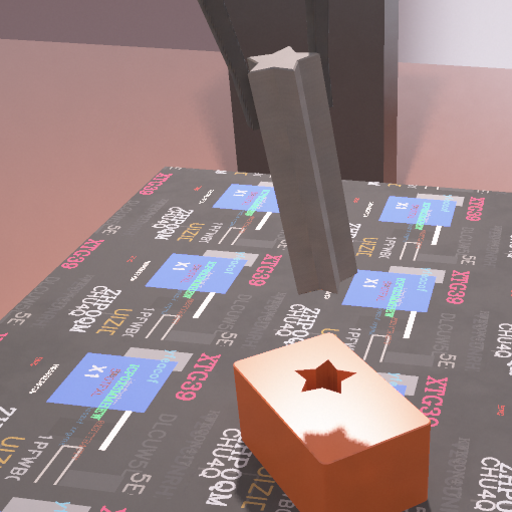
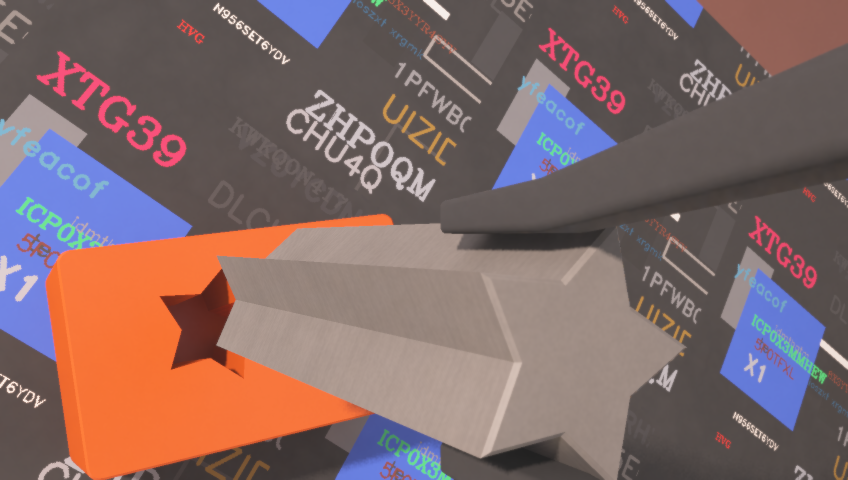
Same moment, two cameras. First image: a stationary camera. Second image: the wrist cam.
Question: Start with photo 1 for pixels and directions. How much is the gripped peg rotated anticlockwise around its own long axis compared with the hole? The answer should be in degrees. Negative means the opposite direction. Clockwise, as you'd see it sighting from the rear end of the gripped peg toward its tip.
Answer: -7
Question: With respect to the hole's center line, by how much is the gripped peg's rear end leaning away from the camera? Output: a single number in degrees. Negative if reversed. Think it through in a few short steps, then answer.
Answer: If it were straight, the gripped peg would be seen about 62° from end-on
It's seen about 59° from end-on
Its rear end leans 62 - 59 = 3° nearer to the camera, so its tip points further from the camera
So: -3
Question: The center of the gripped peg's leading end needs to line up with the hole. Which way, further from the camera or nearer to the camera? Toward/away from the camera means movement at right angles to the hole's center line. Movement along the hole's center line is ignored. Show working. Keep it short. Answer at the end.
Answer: Photo 1: tip at [324, 279], hole at [324, 377]
Photo 2: tip at [274, 298], hole at [215, 324]
Let g be the gap along the axis, d the offset away from photo 1's camera, and s the offset to the right in photo 1
s ≈ 2.2 mm
In photo 1 it looks 54.3 mm out along the axis: 0.83 g + 0.56 d = 54.3
In photo 2 it looks 15.9 mm out along the axis: 0.24 g - 0.81 d + 0.54 s = 15.9
Solving: g = 64.7 mm, d = 1.0 mm
So: nearer
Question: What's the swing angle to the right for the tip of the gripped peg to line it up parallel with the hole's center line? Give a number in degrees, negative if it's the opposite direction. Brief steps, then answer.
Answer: Tip at [324, 279]
50 mm back along its center line: [307, 198]
If it were straight, that would be at [321, 194]
The difference has a component of 13.4 px to the left
At about 1.92 px/mm, that's 13.4 / 1.92 = 7.0 mm
Its rear end leans asin(7.0 / 50) = 8° that way, so its tip points to the right
So: -8
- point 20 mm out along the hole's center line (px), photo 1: [323, 349]
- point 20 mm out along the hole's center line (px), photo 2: [231, 319]
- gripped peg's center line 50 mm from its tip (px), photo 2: [353, 313]
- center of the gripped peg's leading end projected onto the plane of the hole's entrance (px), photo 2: [214, 316]
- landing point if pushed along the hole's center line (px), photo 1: [328, 376]
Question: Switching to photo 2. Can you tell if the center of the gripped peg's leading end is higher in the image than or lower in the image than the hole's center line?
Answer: higher
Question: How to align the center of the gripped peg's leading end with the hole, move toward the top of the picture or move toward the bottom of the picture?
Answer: down
